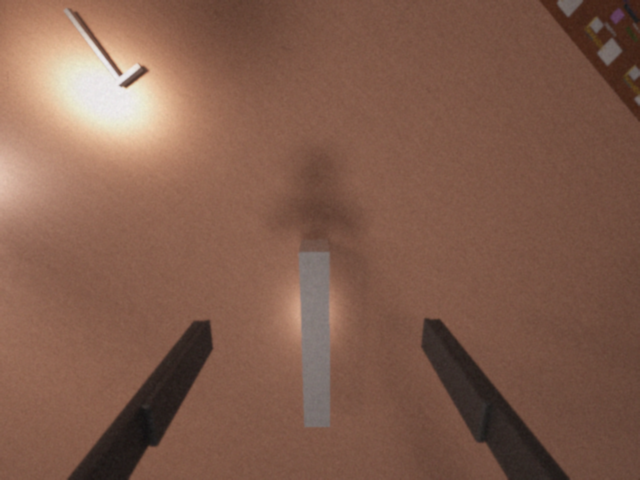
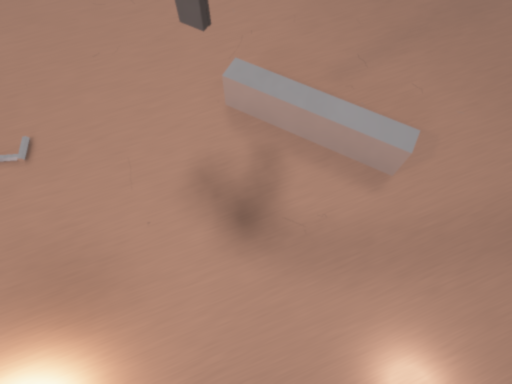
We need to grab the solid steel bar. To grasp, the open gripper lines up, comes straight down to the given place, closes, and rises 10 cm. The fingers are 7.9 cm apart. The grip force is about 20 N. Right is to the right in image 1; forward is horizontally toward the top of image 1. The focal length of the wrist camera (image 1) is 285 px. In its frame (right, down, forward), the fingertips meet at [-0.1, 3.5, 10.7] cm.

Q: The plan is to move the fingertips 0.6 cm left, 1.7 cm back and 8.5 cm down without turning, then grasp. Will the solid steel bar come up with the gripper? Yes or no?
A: Yes

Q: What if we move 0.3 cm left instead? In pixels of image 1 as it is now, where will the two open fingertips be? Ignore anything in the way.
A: [204, 334] and [414, 332]

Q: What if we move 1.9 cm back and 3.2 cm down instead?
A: [238, 331] and [395, 330]
